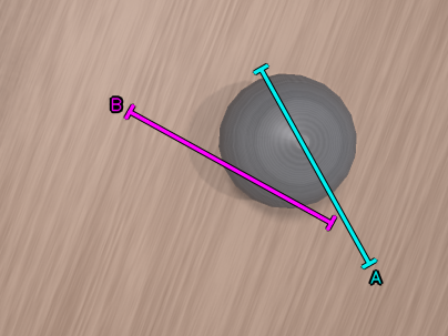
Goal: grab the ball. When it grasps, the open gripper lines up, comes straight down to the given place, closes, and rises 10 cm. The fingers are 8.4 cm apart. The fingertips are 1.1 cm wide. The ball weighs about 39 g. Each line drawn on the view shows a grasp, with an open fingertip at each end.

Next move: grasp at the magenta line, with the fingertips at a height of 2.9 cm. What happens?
A finger catches its edge, and pushes it aside.
